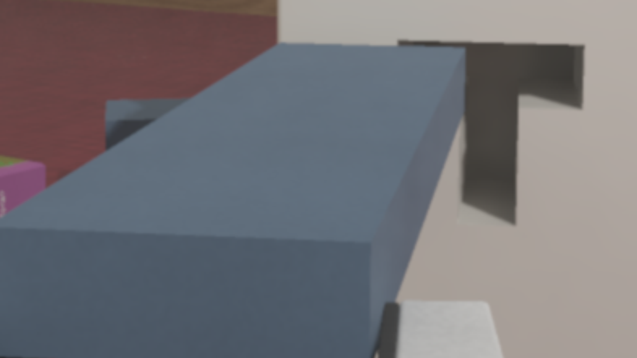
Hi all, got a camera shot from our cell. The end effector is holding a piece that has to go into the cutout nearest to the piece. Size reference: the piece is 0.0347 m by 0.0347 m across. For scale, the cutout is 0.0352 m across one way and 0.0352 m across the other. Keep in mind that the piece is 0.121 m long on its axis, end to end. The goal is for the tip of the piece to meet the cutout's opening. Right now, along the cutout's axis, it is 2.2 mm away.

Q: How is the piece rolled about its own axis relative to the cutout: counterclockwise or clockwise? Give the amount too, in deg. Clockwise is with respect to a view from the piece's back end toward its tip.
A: 0°
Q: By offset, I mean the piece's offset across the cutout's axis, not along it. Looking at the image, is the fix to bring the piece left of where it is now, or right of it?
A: The fix is to bring it right.
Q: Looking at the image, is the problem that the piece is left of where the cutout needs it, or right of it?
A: It's left of it.
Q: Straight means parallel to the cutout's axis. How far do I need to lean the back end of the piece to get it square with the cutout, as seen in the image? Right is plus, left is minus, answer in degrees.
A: 2°
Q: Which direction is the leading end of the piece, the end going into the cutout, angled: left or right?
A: right
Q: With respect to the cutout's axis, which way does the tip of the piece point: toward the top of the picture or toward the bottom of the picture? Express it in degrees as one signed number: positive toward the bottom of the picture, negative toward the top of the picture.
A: -1
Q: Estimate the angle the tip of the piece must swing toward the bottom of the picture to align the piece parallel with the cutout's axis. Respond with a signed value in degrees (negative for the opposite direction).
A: 1
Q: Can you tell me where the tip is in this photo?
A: (371, 136)
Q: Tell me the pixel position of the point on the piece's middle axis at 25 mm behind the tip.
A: (349, 168)
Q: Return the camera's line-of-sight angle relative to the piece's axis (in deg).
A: 15
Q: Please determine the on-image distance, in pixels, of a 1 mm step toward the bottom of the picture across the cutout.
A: 5.2
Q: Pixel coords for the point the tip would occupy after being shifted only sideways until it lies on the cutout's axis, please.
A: (488, 136)
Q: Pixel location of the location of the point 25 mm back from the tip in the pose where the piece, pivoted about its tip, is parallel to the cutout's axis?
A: (354, 166)
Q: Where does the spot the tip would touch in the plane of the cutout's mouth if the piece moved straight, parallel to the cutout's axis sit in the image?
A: (372, 134)
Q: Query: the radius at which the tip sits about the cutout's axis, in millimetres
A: 22
